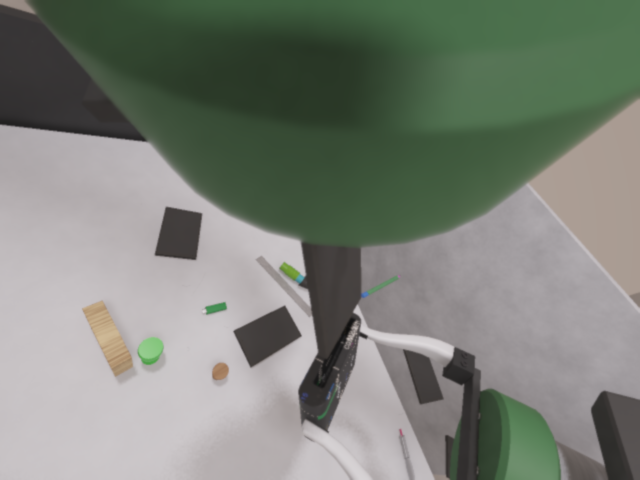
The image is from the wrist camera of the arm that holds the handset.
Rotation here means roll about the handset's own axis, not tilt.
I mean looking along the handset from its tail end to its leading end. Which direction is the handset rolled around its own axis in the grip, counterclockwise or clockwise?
Clockwise
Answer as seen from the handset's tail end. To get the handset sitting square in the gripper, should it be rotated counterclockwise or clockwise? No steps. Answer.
Counterclockwise
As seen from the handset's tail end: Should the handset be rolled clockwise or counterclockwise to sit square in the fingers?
Counterclockwise
